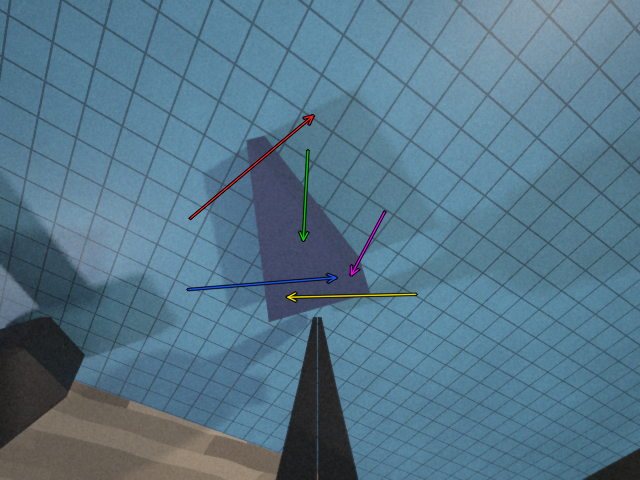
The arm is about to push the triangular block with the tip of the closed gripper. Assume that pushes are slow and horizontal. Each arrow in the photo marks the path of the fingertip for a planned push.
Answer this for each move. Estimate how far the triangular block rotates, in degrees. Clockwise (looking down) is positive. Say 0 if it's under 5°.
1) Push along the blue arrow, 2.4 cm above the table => -49
